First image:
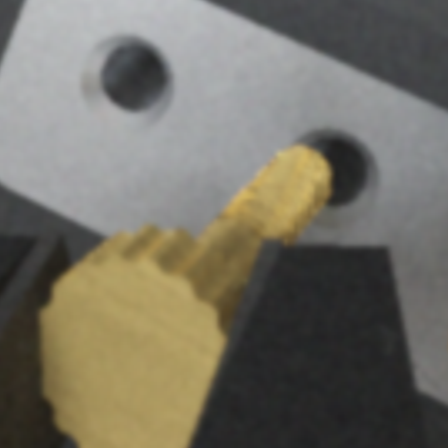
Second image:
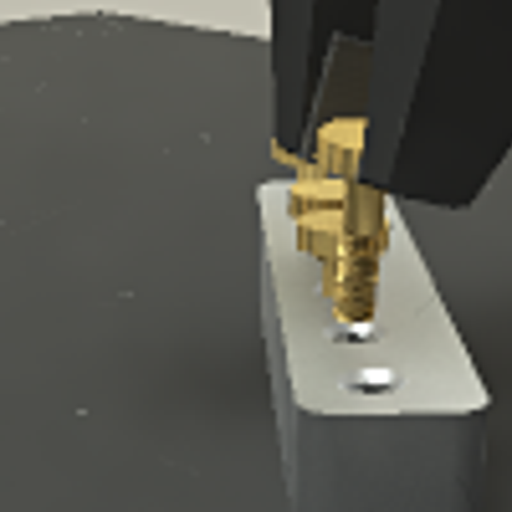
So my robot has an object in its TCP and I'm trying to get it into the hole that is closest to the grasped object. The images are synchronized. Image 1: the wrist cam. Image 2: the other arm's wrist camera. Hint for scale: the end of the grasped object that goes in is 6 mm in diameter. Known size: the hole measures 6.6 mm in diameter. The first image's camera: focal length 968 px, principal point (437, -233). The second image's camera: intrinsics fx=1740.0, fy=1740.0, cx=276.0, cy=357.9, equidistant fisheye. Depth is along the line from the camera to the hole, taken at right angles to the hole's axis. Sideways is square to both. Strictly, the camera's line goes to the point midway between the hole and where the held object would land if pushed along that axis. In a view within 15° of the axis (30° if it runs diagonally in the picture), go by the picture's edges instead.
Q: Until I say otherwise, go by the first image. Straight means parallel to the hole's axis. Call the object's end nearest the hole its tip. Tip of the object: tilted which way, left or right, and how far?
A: 6° to the right
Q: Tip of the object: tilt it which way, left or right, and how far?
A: 6° to the left
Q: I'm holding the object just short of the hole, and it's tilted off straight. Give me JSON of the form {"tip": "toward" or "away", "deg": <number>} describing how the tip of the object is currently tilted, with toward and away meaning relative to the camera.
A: {"tip": "toward", "deg": 4}
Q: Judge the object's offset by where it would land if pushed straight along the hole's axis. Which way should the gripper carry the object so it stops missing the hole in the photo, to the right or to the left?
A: It should carry it to the right.
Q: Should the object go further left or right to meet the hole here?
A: right
